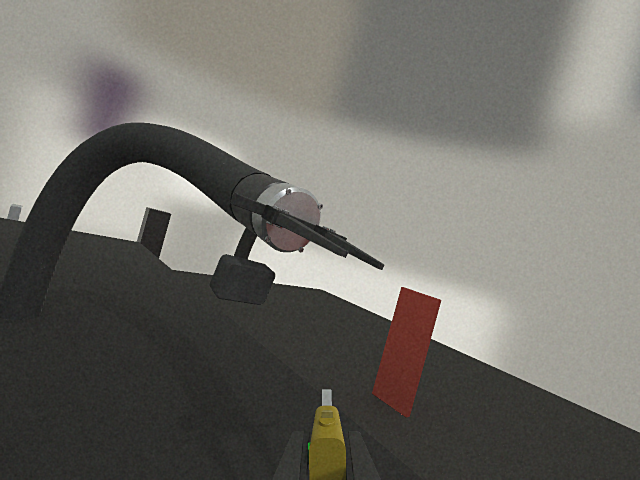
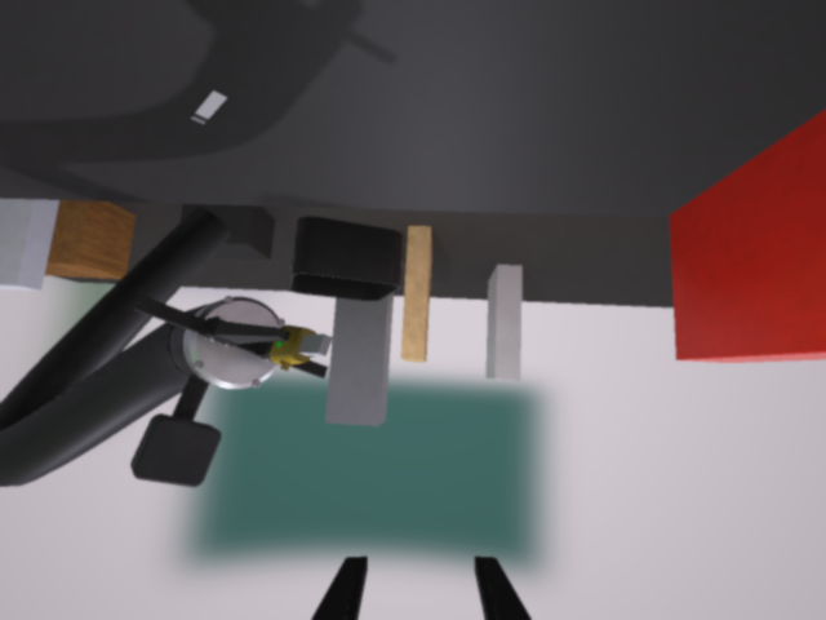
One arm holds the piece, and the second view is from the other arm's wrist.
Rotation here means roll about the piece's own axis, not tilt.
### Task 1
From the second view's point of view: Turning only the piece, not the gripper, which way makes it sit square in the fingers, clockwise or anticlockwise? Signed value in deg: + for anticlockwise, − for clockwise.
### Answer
0
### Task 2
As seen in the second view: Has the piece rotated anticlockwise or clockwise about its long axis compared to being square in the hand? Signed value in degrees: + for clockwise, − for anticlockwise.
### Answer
0
